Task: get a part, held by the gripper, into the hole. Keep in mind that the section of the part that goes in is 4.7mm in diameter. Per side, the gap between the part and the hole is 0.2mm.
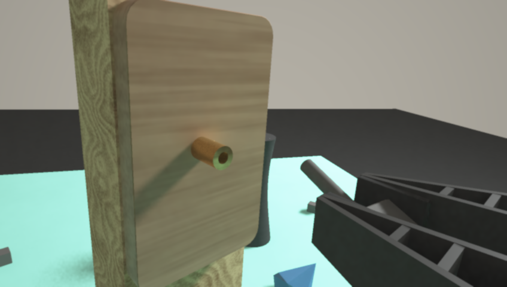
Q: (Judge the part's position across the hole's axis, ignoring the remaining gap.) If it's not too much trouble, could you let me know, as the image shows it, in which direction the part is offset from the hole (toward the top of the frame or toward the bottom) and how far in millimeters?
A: Toward the top of the frame, 9.1 mm
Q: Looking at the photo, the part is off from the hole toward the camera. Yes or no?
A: Yes
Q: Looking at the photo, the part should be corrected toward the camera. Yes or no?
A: No
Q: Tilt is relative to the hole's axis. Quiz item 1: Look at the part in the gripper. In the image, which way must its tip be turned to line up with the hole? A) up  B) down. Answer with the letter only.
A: B
